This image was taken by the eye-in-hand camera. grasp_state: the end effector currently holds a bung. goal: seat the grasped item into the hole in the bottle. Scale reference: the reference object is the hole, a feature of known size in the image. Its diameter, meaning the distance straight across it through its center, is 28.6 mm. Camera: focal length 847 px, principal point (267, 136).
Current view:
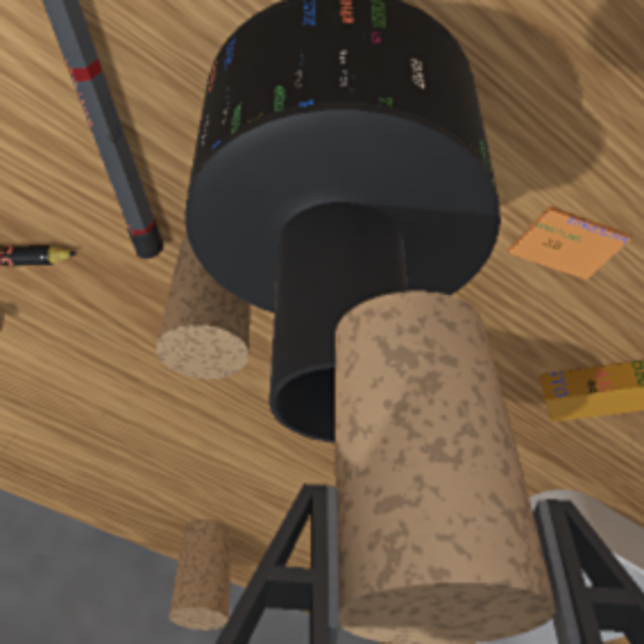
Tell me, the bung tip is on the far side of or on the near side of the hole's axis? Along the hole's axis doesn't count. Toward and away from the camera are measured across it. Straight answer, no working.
Near side
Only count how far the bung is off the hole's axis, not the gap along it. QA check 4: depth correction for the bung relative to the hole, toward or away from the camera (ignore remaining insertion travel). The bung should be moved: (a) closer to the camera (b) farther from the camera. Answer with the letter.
b
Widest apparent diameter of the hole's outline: 135 px
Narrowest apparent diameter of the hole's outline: 72 px
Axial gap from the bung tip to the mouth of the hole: 9.4 mm
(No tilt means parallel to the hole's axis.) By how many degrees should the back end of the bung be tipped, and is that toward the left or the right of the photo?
2°, toward the left.
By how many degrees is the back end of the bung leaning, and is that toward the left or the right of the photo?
2°, toward the right.
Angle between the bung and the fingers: 12°
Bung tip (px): (409, 332)
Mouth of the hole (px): (342, 405)
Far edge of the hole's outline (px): (345, 440)
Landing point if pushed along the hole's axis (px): (405, 289)
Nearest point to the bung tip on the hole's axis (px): (343, 447)
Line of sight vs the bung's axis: 59°
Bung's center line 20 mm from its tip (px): (423, 445)
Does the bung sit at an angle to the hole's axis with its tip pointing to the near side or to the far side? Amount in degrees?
Near side, 5°
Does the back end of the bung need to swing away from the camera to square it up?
No
